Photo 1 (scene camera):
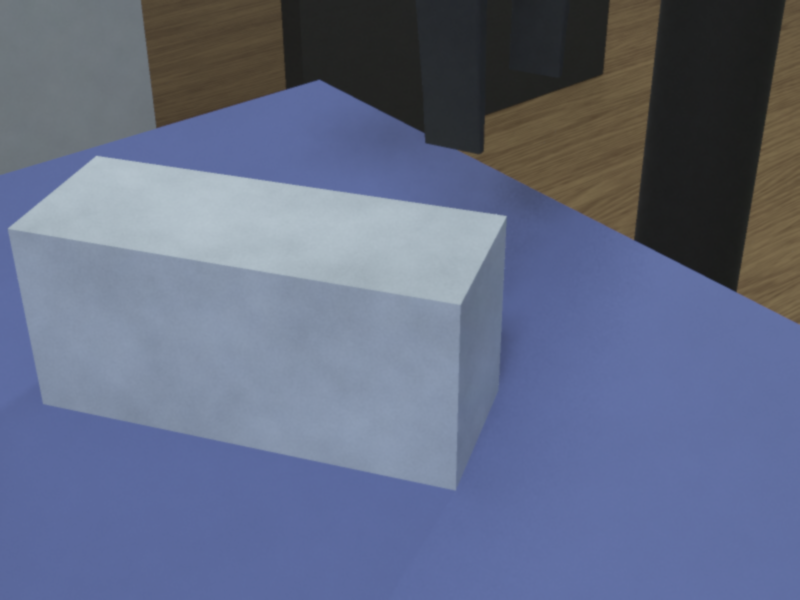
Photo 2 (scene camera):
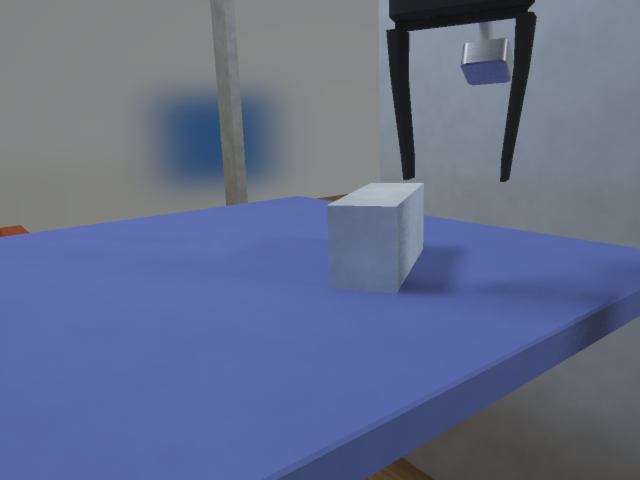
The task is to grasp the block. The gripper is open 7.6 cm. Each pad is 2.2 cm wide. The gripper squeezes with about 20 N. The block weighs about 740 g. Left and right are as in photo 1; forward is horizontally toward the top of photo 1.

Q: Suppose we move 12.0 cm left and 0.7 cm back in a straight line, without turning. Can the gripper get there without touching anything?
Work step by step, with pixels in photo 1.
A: Path of the gripper's tip: (497, 106) to (186, 115)
Height above the table: 10.0 cm to 10.0 cm
Nothing is in the way.
Answer: Yes
